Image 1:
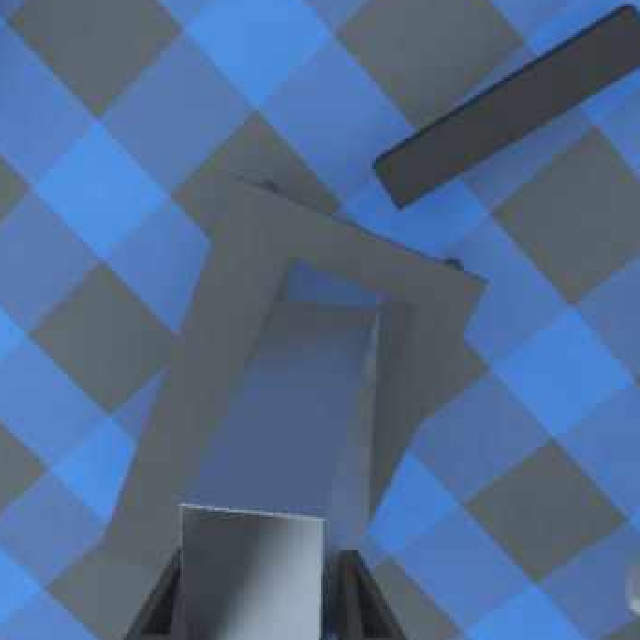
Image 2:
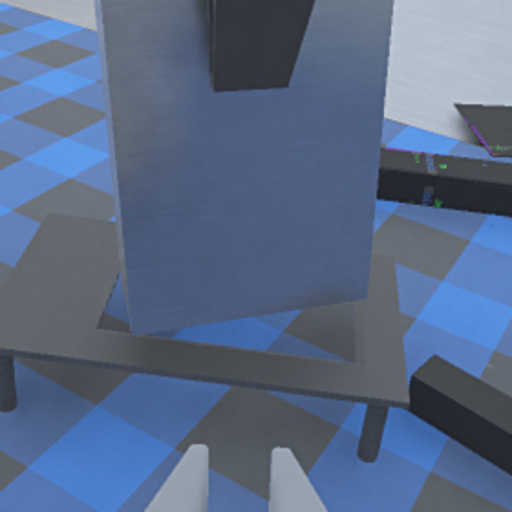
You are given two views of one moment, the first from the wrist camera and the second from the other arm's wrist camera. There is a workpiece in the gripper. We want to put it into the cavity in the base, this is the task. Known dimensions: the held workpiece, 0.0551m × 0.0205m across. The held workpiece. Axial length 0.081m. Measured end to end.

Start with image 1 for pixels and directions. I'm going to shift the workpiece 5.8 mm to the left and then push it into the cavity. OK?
No. Swing the workpiece's rear end 5° toward the viewer, pivoting on its leading end. Roll it 20° clockwise, as seen from its rear end. Then make that move, and slide it straight in.
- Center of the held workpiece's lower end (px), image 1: (326, 421)
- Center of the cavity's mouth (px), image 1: (303, 405)
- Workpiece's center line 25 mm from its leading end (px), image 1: (308, 479)
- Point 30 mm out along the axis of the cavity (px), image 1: (285, 461)
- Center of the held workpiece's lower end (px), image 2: (242, 291)
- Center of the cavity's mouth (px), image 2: (231, 306)
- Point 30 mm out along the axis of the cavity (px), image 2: (240, 204)
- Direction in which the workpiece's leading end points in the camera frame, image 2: [0.01, 0.87, 0.50]
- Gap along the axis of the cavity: 9.4 mm
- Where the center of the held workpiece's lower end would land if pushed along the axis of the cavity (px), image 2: (239, 322)
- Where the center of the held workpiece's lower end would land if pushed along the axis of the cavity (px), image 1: (330, 405)
